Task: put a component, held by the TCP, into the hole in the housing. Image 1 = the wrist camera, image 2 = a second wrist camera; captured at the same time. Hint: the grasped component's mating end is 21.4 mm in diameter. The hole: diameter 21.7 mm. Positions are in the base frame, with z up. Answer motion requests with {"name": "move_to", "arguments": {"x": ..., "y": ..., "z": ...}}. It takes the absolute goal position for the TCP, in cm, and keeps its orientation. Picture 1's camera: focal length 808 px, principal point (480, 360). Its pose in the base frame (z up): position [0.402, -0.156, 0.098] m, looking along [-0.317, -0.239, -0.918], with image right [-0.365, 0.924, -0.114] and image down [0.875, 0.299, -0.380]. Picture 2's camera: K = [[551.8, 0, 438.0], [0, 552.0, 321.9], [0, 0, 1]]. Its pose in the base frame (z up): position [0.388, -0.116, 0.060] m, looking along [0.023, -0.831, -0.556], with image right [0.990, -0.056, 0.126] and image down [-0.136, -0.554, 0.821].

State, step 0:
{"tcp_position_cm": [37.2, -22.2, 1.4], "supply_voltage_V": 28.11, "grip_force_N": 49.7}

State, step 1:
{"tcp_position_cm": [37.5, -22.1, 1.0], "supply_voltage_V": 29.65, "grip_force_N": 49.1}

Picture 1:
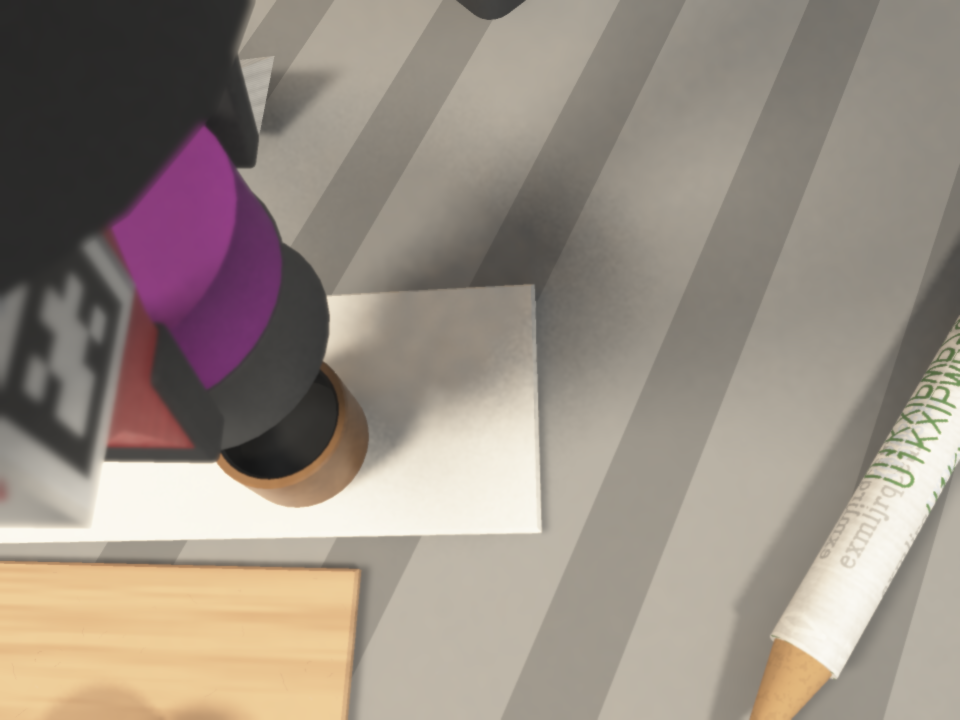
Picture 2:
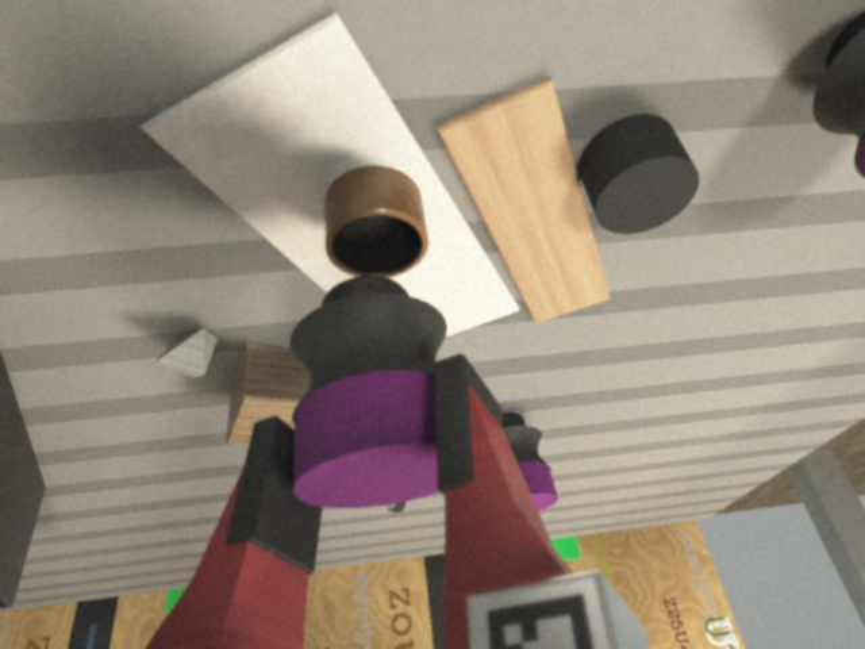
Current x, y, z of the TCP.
[37.5, -22.1, 1.0]
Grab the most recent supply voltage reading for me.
29.65 V
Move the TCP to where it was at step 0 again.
{"name": "move_to", "arguments": {"x": 37.2, "y": -22.2, "z": 1.4}}
